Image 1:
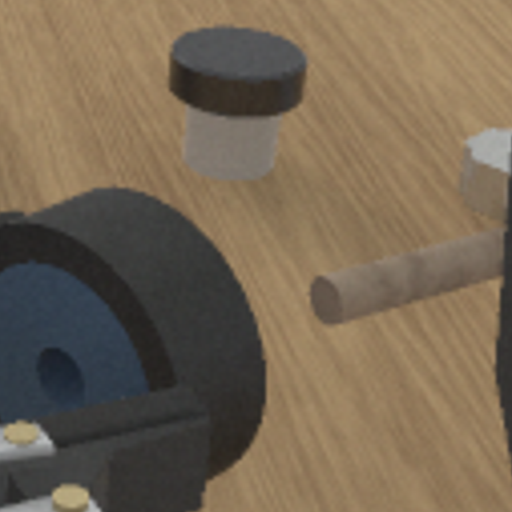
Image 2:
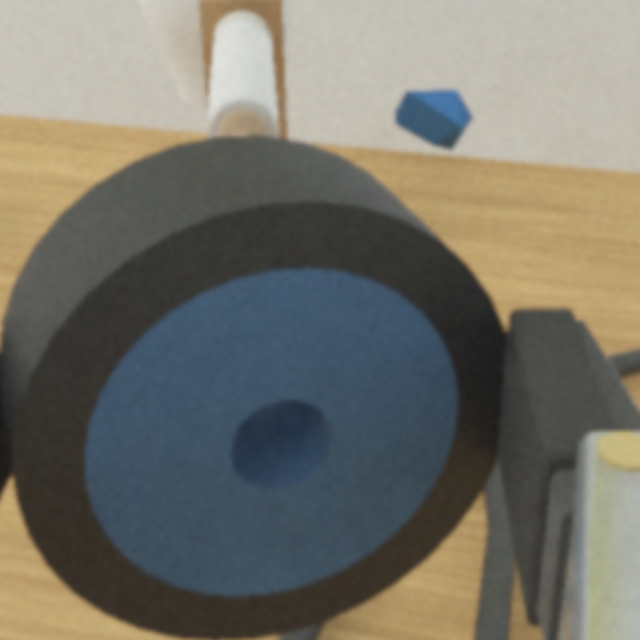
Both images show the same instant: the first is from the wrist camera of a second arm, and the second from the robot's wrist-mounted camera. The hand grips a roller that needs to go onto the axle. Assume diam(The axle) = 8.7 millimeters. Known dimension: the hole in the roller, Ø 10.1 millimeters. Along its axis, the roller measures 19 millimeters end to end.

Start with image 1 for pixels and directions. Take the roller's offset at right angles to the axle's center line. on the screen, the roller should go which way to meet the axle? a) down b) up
a
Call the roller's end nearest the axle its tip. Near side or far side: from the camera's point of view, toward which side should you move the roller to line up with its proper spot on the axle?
Far side
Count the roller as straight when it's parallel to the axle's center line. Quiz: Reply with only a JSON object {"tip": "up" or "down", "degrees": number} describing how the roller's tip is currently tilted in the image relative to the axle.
{"tip": "up", "degrees": 9}
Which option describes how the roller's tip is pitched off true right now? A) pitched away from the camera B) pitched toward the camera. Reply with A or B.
A
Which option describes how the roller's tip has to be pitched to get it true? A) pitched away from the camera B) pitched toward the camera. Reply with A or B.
B
